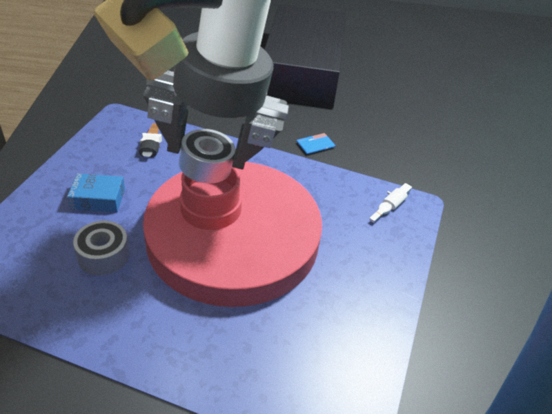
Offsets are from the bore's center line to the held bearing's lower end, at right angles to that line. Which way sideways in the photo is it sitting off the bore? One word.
left
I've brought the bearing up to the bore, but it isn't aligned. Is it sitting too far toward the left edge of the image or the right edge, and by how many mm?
The left edge, 4.5 mm
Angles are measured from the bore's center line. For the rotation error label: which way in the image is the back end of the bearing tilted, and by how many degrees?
Right, 9.2°
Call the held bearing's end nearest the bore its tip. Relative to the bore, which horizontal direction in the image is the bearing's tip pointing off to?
Left
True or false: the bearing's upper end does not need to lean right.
true
